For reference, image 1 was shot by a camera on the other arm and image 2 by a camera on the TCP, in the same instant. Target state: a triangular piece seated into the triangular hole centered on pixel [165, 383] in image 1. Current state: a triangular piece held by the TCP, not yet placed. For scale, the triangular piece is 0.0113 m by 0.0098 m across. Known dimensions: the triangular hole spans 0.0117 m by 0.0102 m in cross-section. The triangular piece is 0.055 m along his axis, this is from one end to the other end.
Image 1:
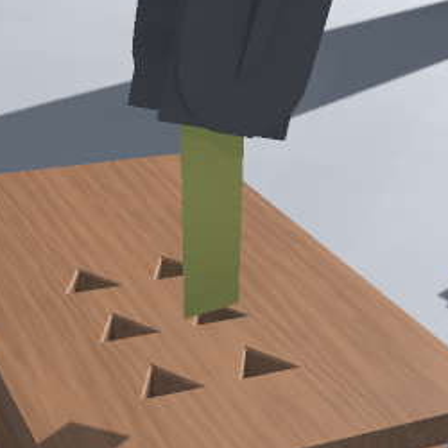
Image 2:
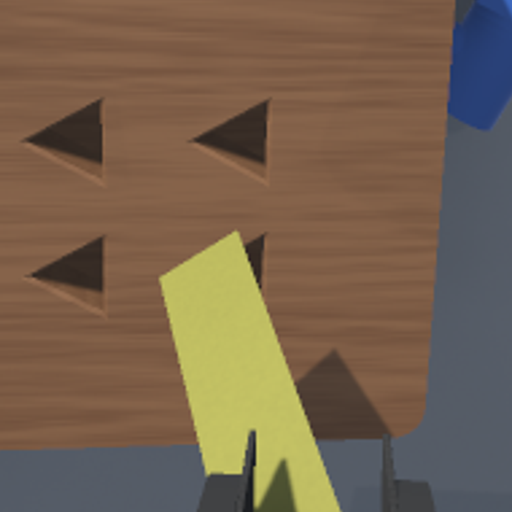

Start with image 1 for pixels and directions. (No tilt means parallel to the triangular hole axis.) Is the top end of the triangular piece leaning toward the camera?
Yes
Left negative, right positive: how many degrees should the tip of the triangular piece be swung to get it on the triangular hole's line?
-2°
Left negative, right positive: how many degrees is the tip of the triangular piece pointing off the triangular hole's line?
2°
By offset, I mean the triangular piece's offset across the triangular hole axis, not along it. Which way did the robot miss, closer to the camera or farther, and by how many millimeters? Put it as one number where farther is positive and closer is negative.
+7.5 mm
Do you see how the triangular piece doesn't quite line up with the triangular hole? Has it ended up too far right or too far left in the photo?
It's ended up too far right.
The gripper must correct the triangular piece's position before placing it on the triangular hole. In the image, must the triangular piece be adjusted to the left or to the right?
To the left
